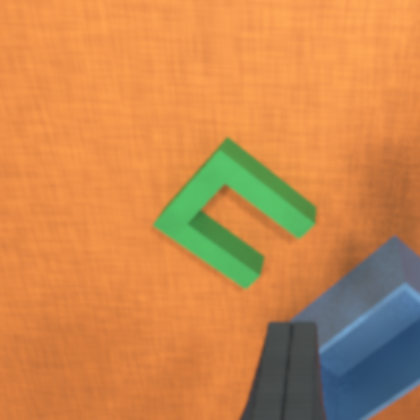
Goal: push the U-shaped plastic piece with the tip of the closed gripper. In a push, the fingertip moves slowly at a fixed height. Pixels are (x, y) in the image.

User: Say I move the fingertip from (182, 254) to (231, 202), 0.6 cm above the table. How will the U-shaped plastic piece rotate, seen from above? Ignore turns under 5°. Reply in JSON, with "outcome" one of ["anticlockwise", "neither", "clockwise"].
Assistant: {"outcome": "neither"}
